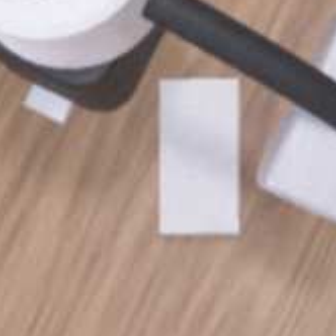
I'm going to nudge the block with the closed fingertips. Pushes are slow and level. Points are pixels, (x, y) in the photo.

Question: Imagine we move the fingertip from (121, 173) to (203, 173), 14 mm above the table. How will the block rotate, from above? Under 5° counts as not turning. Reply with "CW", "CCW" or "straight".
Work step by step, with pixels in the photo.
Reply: In the photo, it goes mostly right.
The center of mass is at (200, 158).
The push's line passes below the center of mass.
Pushing right, below the center of mass, turns it counterclockwise.
Answer: CCW
